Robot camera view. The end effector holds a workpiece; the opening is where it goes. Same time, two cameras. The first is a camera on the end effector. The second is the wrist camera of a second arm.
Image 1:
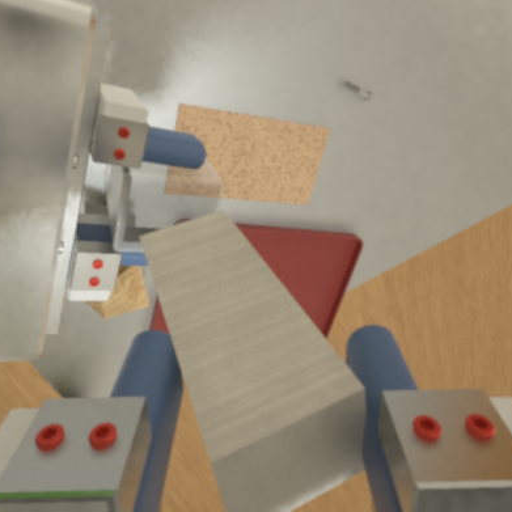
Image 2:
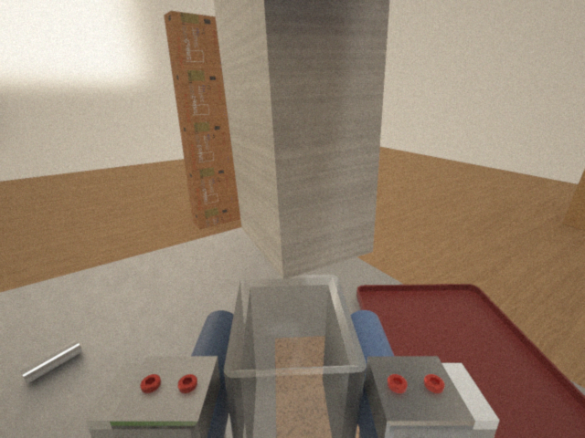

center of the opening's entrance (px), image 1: (170, 216)
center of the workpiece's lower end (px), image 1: (189, 251)
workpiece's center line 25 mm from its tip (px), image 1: (209, 289)
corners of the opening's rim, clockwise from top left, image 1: (132, 180), (216, 188), (203, 247), (123, 244)
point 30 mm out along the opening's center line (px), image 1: (186, 254)
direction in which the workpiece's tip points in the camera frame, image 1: [-0.37, -0.36, 0.85]
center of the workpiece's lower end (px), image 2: (301, 239)
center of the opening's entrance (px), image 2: (291, 314)
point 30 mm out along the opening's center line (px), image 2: (292, 221)
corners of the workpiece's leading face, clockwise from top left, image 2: (242, 228), (312, 212), (372, 251), (283, 280)
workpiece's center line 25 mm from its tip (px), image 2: (297, 146)
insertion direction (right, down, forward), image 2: [0.00, 0.91, 0.40]
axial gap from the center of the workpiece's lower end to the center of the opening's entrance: 23.2 mm
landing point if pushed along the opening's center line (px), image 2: (299, 307)
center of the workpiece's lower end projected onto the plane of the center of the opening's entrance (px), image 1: (177, 222)

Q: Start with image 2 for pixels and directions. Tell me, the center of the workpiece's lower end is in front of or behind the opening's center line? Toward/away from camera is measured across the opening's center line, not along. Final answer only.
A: behind

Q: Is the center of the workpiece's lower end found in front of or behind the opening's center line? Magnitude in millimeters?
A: 3.5 mm behind

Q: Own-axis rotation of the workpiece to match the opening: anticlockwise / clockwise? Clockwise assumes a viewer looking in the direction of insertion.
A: clockwise

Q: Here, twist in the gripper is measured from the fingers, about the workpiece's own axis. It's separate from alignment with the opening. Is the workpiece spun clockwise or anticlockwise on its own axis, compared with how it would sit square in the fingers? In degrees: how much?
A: 8 deg anticlockwise

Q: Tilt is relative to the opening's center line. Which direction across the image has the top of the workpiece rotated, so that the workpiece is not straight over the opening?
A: Left

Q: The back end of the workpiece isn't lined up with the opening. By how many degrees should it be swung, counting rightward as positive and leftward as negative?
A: +3°

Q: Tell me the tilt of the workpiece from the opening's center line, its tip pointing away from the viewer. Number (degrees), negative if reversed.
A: -1

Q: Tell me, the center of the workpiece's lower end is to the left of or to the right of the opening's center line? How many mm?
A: 2.3 mm right

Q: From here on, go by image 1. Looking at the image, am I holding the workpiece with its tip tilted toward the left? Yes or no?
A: Yes
